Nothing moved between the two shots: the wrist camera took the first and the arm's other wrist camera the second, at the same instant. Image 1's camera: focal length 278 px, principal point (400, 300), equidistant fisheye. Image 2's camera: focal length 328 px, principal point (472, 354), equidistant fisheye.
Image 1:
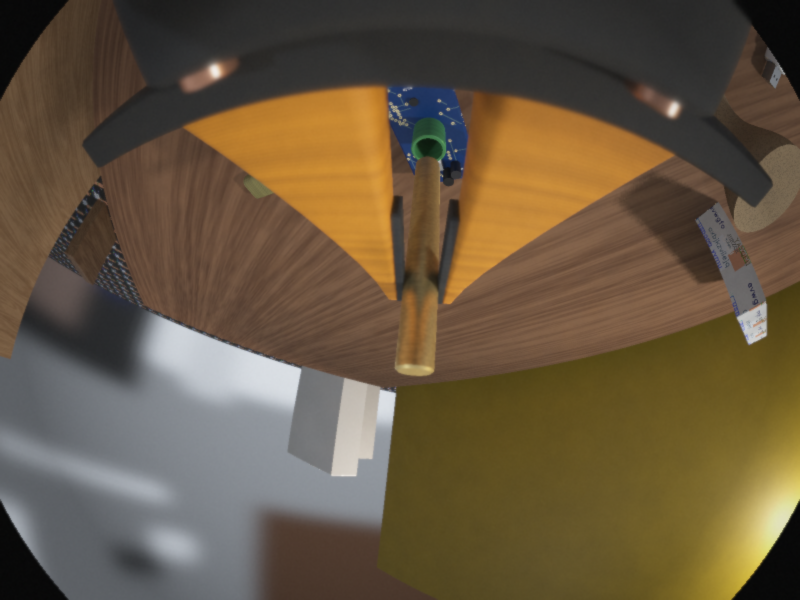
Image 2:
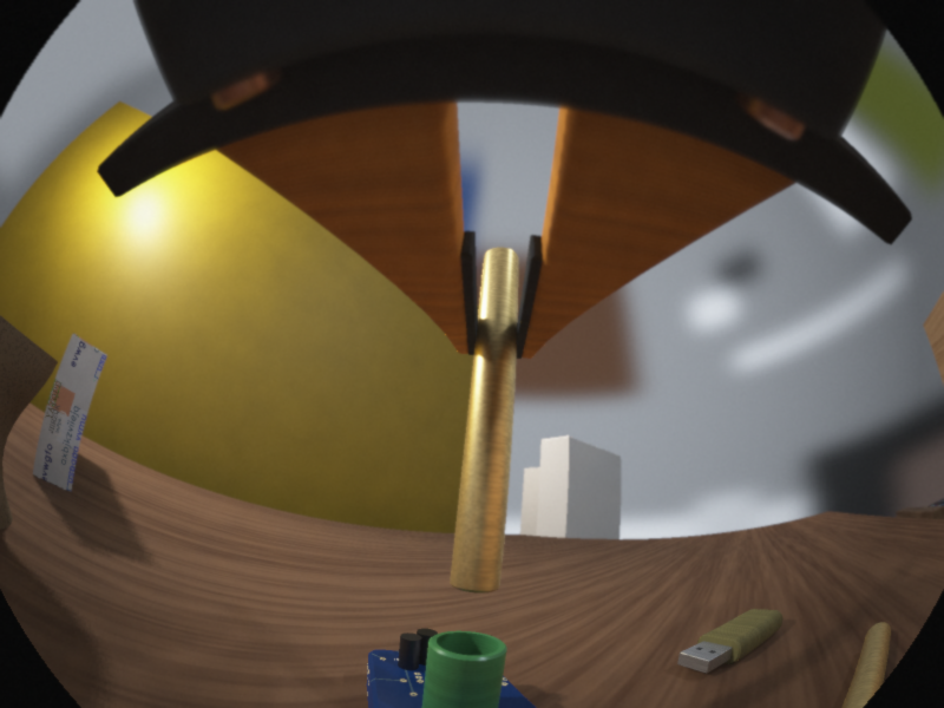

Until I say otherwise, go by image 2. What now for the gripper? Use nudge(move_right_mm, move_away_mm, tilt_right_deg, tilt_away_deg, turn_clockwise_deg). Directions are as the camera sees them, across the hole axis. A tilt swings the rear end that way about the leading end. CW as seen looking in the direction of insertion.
nudge(0.0, 0.2, 0, 0, 0)
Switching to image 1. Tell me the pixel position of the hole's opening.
(428, 149)
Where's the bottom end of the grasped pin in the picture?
(427, 165)
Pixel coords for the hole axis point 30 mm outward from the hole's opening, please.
(426, 200)
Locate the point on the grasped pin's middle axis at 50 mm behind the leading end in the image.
(420, 288)
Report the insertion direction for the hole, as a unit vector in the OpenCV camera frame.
[0.10, -0.89, 0.45]
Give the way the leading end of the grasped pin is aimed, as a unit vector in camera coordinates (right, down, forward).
[0.10, -0.89, 0.45]
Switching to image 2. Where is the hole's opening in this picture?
(468, 643)
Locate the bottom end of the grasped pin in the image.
(474, 587)
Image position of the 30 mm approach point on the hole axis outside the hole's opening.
(484, 483)
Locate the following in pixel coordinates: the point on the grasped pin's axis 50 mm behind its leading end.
(497, 328)
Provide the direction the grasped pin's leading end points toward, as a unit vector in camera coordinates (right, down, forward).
[-0.10, 0.89, -0.45]
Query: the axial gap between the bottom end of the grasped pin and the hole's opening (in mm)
11 mm
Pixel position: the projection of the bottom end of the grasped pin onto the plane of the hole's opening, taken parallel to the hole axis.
(468, 643)
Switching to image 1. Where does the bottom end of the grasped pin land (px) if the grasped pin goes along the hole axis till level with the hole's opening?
(428, 149)
